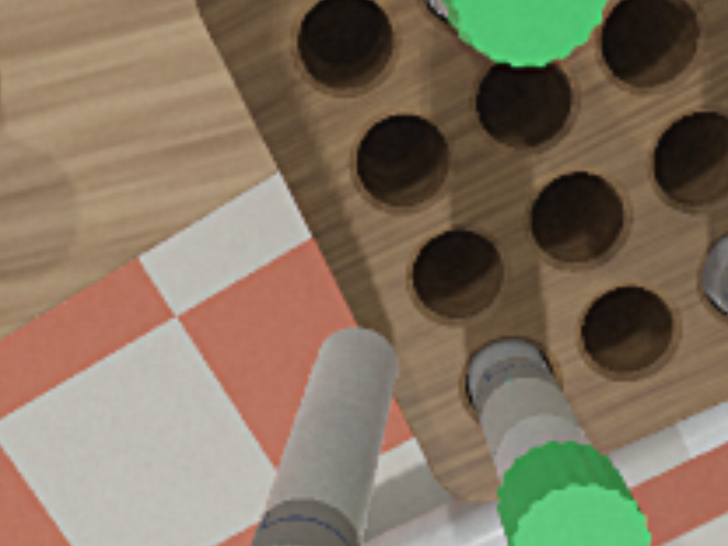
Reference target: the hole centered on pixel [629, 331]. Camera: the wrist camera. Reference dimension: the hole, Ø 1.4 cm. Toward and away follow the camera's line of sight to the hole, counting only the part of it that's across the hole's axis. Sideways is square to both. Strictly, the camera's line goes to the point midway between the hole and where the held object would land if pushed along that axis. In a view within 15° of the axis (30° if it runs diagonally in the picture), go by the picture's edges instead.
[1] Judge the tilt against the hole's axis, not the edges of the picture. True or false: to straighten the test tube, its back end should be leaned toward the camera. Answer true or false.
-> true

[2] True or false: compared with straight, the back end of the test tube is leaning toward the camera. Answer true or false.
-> false

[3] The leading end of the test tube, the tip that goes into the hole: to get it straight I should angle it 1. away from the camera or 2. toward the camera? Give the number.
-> 1

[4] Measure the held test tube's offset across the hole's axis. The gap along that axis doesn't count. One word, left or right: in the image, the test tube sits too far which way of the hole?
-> left

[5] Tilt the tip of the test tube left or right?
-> Left

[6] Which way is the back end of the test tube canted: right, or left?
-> It's canted left.
